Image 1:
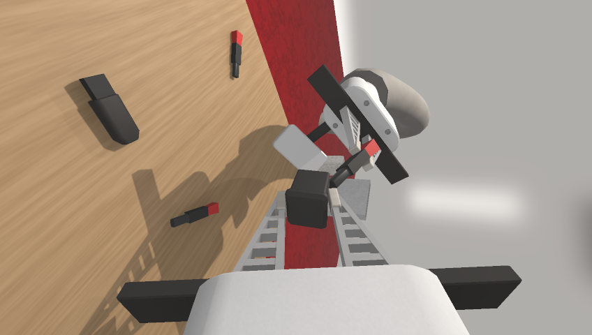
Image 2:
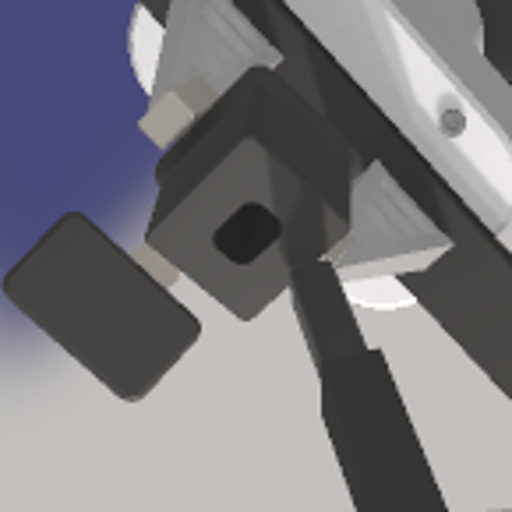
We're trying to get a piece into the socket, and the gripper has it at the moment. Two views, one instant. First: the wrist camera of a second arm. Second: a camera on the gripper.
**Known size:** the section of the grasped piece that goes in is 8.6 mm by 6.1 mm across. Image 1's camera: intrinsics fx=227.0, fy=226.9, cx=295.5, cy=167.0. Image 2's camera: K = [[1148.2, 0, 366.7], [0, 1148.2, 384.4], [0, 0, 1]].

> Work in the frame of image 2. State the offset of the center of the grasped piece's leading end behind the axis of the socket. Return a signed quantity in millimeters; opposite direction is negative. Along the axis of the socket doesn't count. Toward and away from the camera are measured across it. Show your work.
Tip at (311, 282), socket at (247, 234)
Gap along the axis ≈ 3.4 mm
Pushed straight in, it lands at (312, 270)
Its miss has a component of 28.0 px away from the viewer
Scale that way ≈ 6.63 px/mm
Offset = 28.0 / 6.63 = 4.2 mm
Answer: 4.2
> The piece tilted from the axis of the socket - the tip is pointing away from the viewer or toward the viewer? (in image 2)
toward
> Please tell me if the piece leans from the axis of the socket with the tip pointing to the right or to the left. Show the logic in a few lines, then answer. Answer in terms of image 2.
Tip at (311, 282)
30 mm back along its center line: (381, 463)
If it were straight, that would be at (303, 415)
The difference has a component of 86.9 px to the right
At about 8.71 px/mm, that's 86.9 / 8.71 = 10.0 mm
Its rear end leans asin(10.0 / 30) = 19° that way, so its tip points to the left
Answer: left
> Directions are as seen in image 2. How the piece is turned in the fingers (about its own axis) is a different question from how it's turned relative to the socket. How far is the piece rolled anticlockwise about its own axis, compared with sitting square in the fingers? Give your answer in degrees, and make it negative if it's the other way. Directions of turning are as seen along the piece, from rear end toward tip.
-4
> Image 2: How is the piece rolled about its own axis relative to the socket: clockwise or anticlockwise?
anticlockwise
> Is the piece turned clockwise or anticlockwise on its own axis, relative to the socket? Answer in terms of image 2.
anticlockwise
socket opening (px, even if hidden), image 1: (313, 184)
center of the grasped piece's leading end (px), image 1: (330, 186)
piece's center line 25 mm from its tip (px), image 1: (349, 167)
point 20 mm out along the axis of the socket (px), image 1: (318, 166)
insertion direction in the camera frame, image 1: [-0.24, 0.55, -0.80]
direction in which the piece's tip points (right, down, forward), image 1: [-0.63, 0.46, -0.63]
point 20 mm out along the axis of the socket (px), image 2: (234, 311)
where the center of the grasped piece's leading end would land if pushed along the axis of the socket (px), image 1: (329, 189)
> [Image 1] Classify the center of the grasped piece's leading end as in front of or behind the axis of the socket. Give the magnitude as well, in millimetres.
0.6 mm behind
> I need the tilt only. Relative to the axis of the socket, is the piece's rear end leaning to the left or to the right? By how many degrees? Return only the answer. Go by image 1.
25° right
